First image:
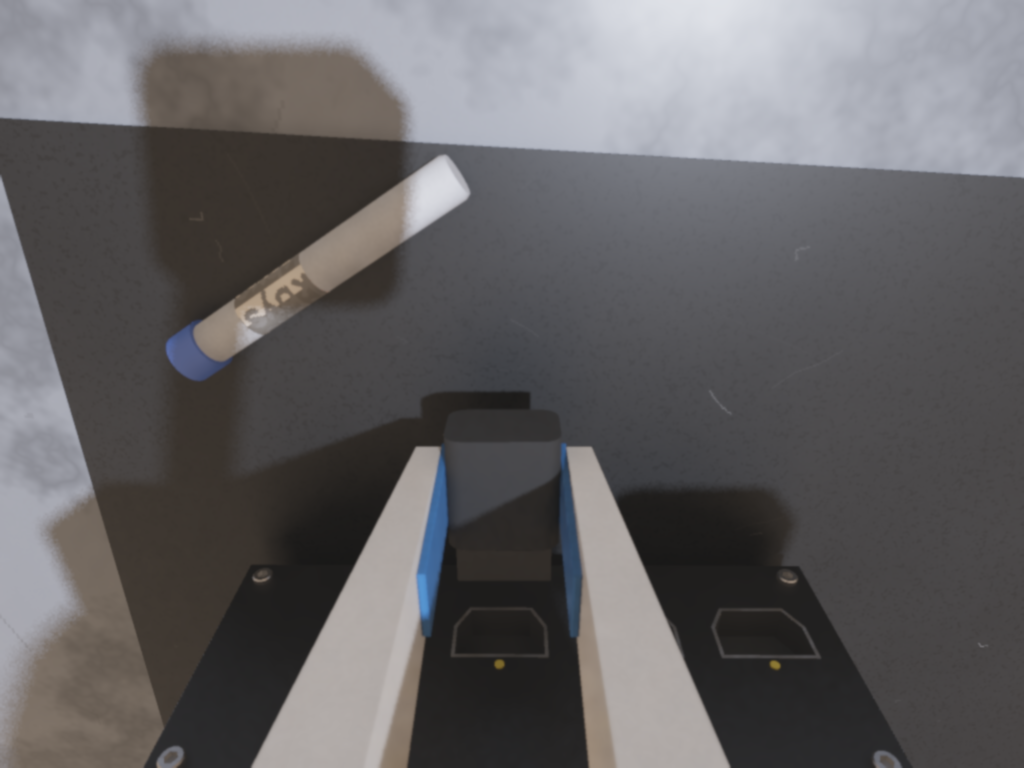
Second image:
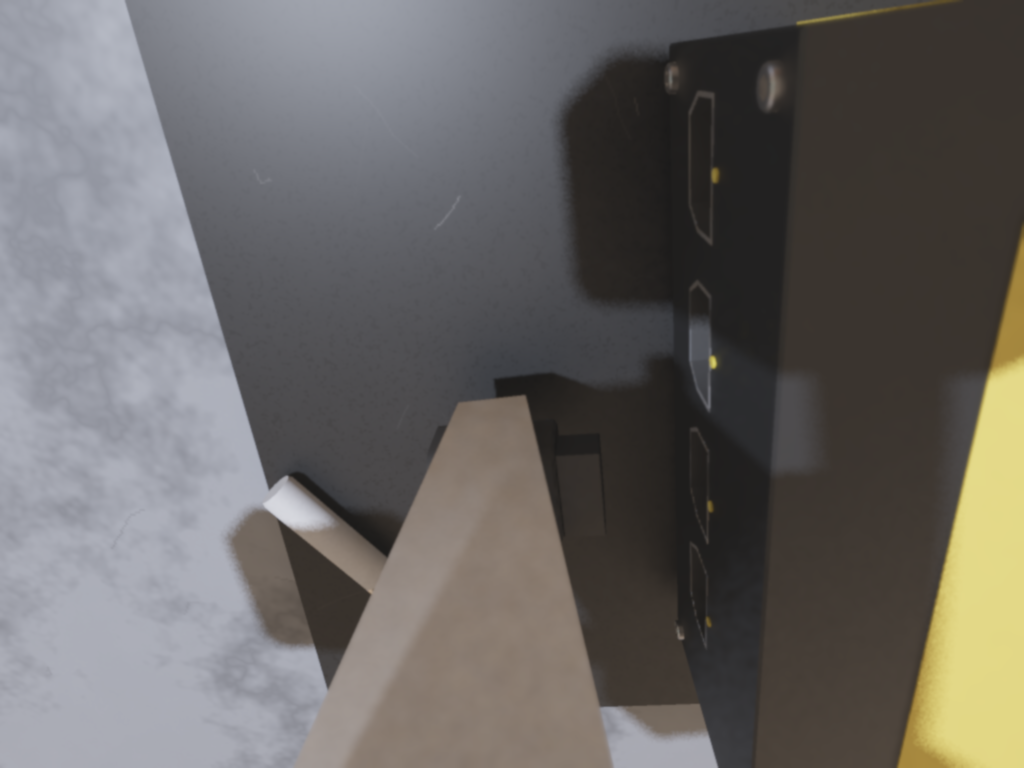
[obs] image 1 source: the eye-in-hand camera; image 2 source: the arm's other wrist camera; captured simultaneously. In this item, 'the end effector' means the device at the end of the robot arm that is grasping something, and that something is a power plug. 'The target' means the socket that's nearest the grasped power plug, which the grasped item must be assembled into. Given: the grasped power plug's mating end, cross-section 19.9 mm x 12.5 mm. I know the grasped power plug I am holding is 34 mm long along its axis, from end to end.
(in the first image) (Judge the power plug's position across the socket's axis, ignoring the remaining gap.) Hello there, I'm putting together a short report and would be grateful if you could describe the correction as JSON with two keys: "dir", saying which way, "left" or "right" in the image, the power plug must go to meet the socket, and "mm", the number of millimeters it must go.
{"dir": "left", "mm": 1.2}
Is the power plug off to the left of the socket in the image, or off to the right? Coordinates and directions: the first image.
It's off to the right.
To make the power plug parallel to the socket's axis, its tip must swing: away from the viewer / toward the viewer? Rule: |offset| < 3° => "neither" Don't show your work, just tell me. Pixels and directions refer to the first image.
Away
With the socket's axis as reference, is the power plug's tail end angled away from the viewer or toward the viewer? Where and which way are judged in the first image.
Away
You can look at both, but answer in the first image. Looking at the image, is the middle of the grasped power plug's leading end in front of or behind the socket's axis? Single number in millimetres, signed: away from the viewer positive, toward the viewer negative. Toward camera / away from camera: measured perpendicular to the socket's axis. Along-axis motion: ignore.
+1.7
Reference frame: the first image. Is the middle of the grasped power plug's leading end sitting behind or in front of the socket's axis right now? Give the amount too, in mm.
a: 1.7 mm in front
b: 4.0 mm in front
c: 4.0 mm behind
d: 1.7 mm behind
d
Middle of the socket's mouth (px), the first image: (500, 631)
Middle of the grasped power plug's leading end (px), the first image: (504, 563)
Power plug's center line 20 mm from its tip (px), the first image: (503, 485)
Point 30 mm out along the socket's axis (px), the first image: (498, 530)
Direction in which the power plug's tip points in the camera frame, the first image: [0.01, 0.93, 0.37]
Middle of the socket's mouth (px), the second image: (698, 477)
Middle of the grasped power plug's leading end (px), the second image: (602, 477)
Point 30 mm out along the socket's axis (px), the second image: (551, 492)
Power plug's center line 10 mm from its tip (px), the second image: (554, 479)
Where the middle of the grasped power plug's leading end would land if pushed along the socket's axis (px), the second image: (696, 468)
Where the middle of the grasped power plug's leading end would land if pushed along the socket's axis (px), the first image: (505, 625)
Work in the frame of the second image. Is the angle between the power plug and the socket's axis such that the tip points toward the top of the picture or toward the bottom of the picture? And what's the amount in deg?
3° down
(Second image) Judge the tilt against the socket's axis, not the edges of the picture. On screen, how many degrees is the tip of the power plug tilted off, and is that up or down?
3°, down
